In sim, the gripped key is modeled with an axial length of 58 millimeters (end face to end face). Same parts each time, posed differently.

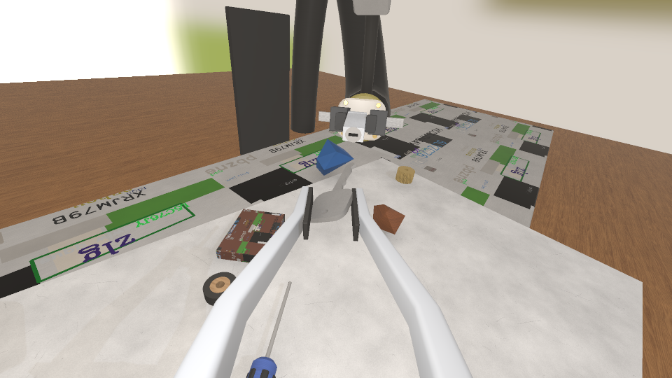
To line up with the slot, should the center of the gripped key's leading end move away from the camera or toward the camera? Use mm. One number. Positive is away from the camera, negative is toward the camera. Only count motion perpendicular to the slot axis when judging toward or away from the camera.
-5
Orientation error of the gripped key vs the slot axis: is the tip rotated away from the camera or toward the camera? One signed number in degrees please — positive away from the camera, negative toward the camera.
-5
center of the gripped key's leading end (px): [352, 163]

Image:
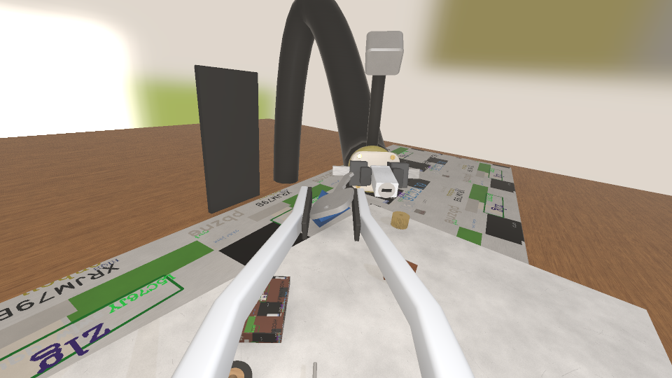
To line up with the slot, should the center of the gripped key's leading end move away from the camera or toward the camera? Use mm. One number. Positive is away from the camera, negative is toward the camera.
24
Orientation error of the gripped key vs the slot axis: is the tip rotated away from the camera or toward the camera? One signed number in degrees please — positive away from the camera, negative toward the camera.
5
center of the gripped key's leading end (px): [350, 173]

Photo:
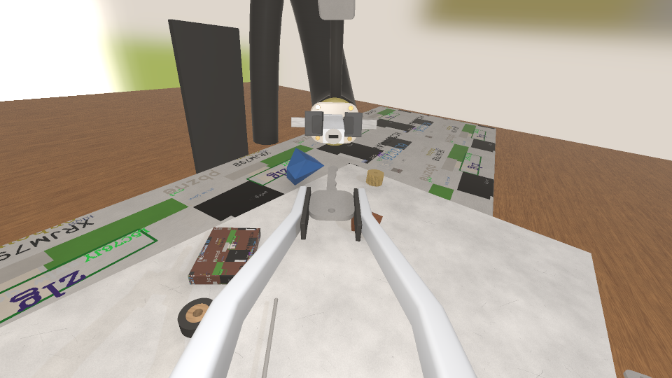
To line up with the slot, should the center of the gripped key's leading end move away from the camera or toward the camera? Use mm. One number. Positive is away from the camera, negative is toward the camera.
-11
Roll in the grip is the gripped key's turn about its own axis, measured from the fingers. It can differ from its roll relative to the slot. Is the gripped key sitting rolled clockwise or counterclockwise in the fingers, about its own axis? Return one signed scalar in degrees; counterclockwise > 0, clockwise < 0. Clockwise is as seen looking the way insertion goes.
0
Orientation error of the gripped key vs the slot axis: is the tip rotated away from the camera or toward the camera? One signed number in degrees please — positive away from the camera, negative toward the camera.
0
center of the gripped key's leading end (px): [333, 166]

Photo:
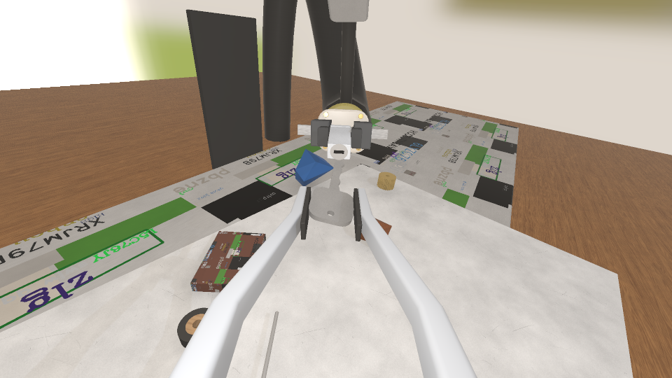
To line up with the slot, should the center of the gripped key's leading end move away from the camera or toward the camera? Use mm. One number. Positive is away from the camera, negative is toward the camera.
-2
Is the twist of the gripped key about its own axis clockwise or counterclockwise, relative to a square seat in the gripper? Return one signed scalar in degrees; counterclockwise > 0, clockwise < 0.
-11
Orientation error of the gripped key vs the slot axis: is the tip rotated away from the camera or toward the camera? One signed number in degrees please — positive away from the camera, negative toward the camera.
-5
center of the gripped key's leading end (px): [339, 161]

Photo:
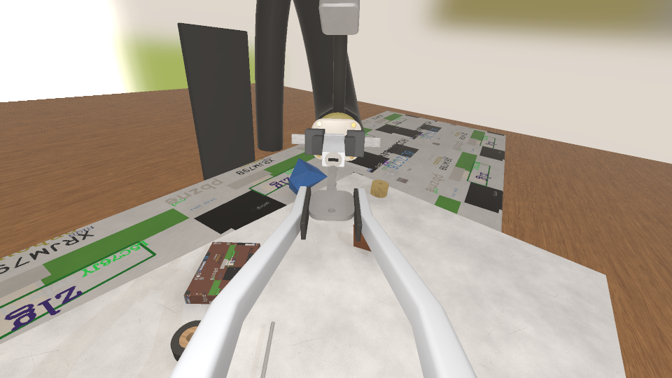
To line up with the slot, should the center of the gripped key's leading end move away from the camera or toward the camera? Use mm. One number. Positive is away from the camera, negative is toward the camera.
0
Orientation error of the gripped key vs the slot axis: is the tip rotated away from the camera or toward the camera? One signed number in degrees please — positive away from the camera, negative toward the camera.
0
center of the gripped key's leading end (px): [333, 166]

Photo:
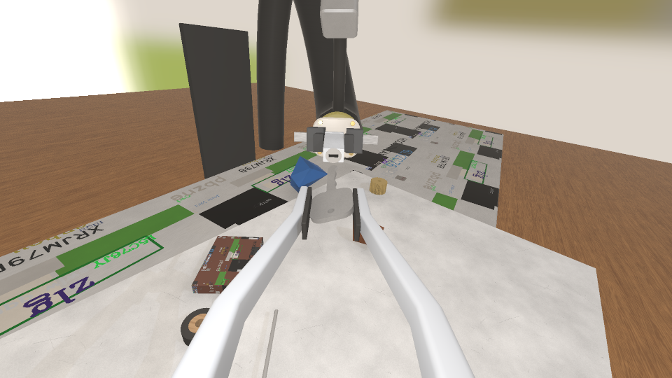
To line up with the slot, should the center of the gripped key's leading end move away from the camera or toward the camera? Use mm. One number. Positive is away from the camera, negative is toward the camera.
4
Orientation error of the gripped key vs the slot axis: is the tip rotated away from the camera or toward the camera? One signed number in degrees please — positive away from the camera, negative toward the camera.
0
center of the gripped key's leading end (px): [333, 166]
